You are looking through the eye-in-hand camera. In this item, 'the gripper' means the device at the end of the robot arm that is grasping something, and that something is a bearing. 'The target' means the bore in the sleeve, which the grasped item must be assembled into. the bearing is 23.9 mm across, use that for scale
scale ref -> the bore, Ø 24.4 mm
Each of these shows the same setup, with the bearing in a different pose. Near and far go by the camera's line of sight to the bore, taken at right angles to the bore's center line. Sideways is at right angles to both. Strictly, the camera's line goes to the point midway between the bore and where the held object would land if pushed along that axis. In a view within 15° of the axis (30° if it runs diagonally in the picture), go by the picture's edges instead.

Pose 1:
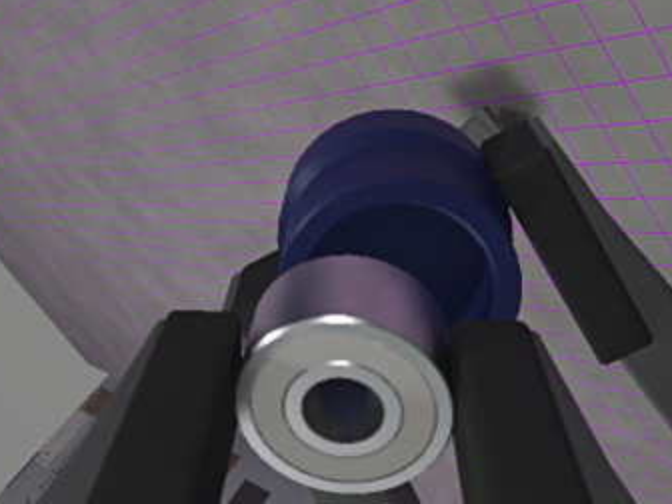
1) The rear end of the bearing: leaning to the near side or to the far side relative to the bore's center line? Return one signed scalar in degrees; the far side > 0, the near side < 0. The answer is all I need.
6.1
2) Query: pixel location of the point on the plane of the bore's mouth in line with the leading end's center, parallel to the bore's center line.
(351, 307)

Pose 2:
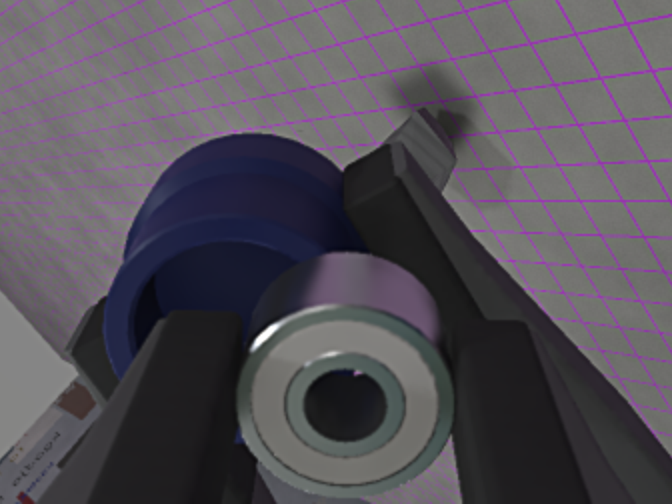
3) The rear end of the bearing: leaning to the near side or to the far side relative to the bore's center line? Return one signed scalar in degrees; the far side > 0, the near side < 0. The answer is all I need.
-0.6
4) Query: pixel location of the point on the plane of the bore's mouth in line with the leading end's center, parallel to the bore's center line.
(347, 340)

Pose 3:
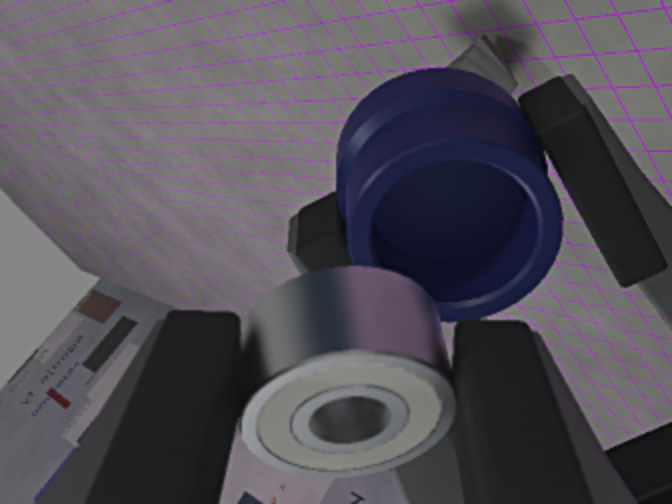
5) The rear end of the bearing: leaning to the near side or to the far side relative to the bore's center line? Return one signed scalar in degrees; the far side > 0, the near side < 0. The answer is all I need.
13.5
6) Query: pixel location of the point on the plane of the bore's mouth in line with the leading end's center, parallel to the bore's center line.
(339, 237)

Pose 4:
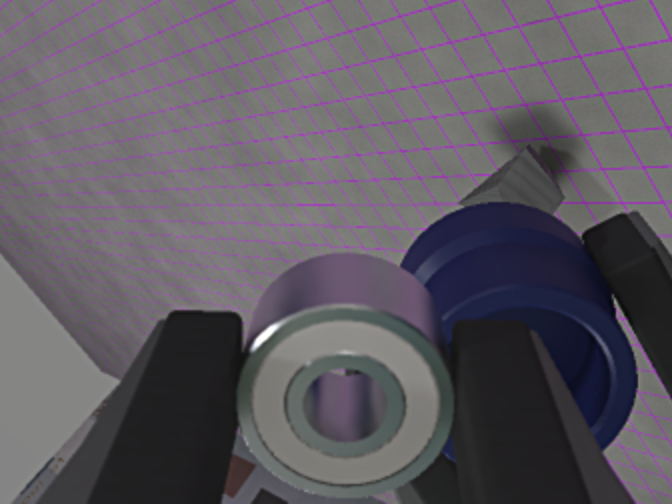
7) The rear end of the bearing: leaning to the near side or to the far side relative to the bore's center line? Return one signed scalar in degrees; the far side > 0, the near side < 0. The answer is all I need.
0.0
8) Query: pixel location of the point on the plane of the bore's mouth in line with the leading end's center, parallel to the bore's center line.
(348, 288)

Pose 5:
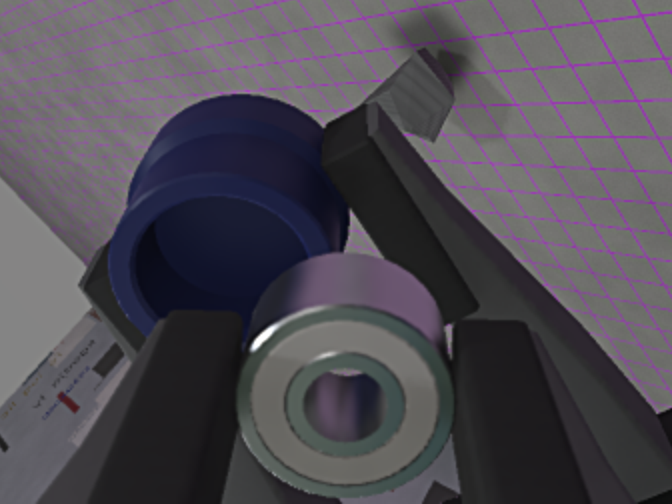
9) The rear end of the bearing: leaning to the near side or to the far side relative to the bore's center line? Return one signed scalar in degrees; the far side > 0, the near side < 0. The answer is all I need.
-6.5
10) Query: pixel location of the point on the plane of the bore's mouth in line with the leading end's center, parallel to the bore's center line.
(348, 276)

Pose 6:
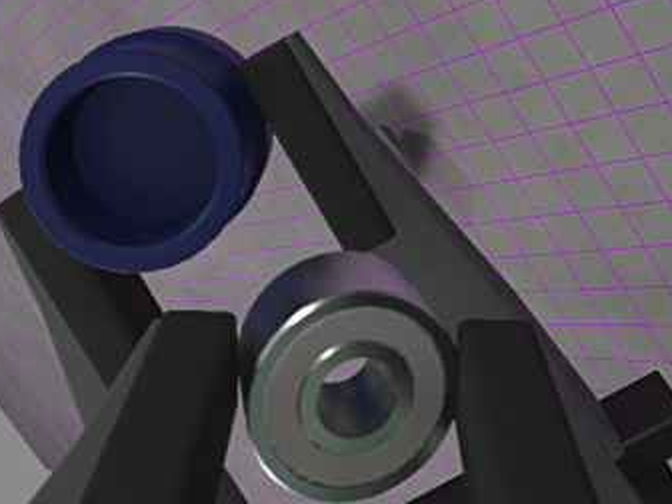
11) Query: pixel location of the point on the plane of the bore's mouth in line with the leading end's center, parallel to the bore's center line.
(338, 295)

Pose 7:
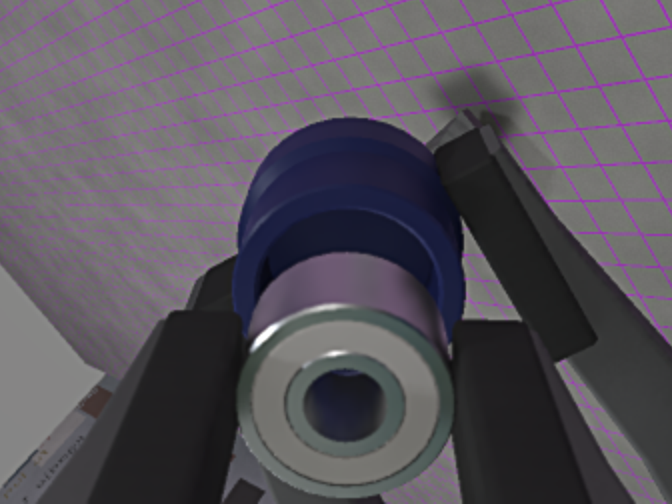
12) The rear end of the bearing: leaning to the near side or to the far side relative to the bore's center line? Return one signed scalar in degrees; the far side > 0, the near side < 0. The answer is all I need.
0.0
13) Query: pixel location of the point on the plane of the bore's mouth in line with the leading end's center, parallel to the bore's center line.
(348, 294)

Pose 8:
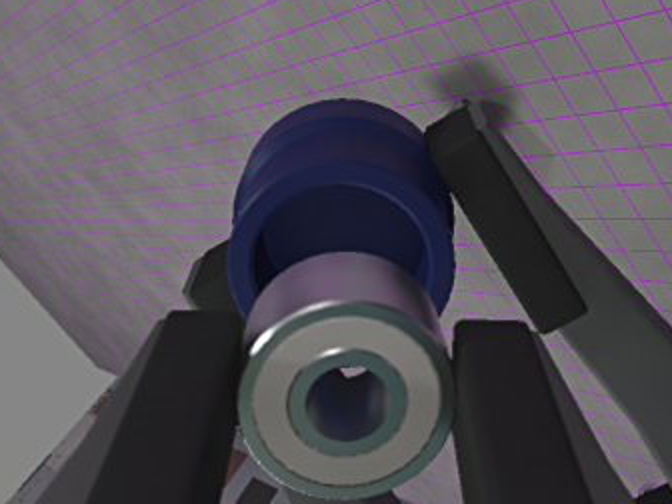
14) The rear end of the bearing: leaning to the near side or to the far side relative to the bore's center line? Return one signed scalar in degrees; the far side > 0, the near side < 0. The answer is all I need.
-2.1
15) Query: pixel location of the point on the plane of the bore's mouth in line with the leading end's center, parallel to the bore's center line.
(345, 283)
